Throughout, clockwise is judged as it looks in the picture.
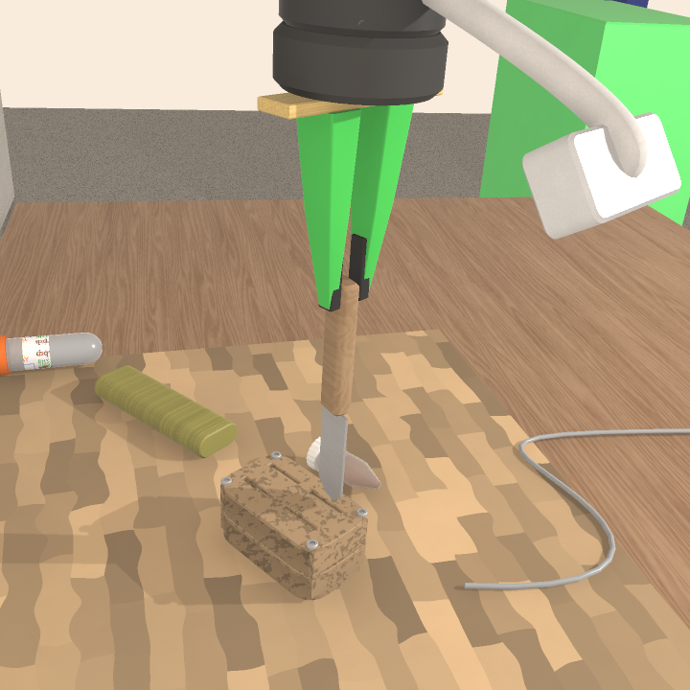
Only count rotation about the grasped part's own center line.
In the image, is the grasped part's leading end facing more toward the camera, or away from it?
Away
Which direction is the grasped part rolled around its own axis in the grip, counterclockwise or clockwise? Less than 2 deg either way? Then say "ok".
Clockwise
